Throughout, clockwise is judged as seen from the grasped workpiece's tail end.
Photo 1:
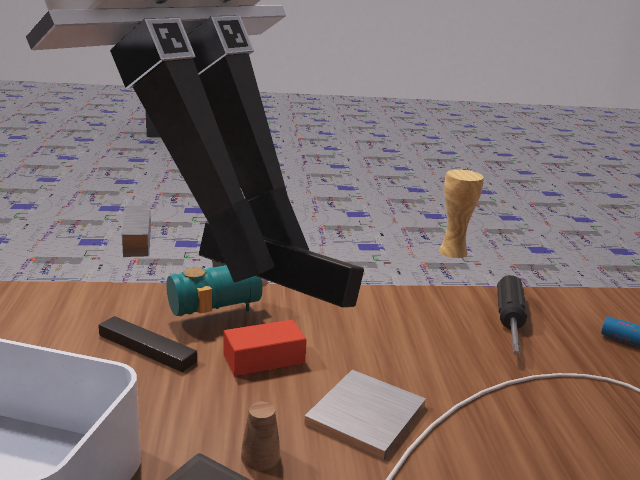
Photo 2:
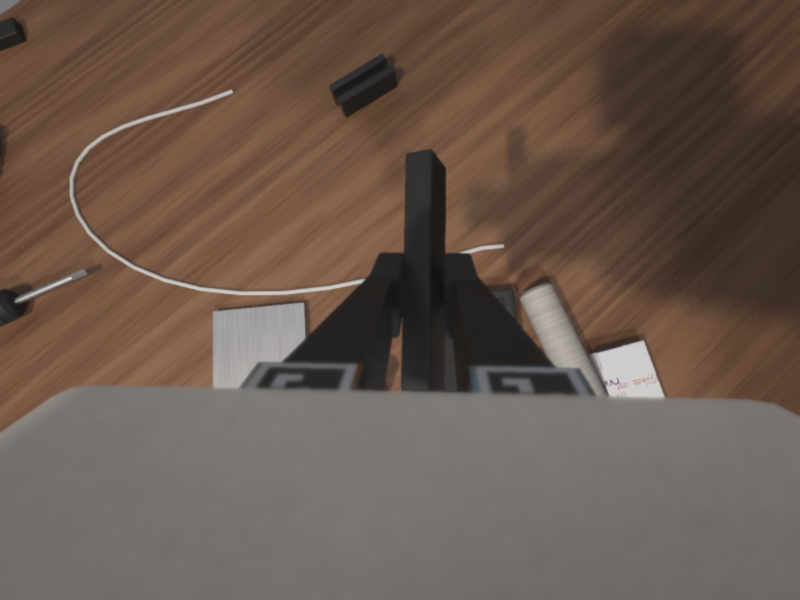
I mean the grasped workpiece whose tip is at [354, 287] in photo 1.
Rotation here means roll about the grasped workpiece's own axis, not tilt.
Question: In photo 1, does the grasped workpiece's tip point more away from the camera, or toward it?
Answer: toward
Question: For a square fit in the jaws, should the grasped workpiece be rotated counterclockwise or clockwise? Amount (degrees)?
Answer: 20° clockwise
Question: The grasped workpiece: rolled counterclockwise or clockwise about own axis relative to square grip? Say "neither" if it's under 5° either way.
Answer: counterclockwise
